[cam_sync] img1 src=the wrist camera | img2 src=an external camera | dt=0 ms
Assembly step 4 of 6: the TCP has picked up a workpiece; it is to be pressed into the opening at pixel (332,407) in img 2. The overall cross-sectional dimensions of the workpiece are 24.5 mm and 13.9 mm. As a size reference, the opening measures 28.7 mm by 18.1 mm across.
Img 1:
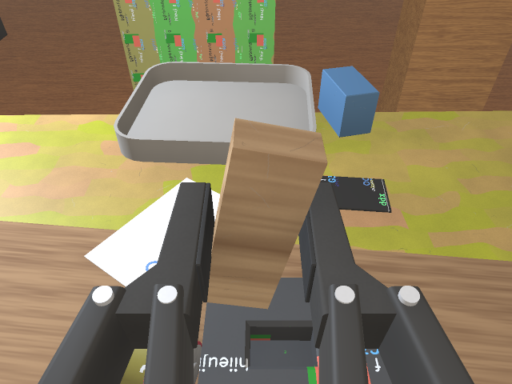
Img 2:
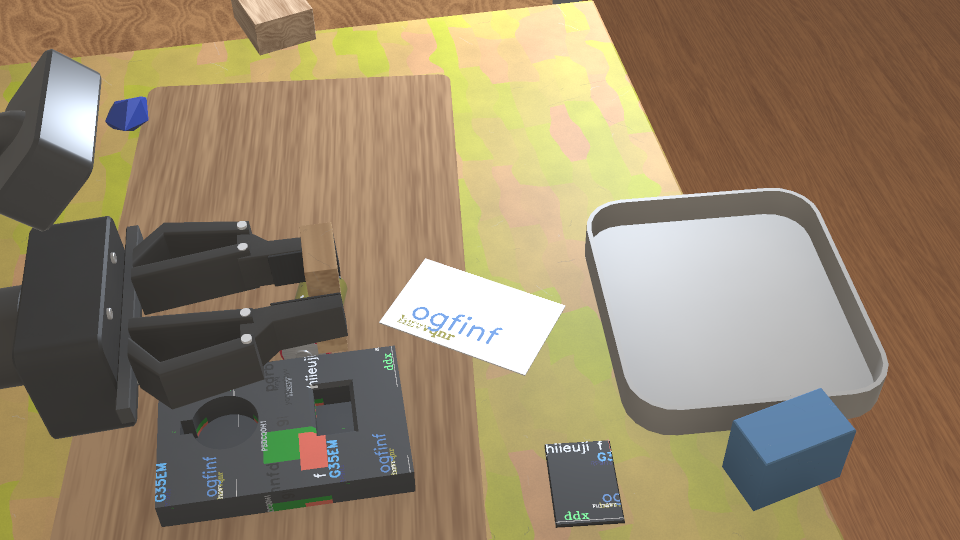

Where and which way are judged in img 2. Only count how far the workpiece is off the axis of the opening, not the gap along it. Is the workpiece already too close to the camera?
No

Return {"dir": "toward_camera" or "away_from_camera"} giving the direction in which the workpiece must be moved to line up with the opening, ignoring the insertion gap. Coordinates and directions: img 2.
{"dir": "toward_camera"}

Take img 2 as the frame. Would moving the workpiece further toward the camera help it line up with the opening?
Yes

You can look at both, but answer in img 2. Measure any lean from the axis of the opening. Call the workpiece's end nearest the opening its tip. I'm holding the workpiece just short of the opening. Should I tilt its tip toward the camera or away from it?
Toward the camera.

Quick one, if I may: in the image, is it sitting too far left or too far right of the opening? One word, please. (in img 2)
right
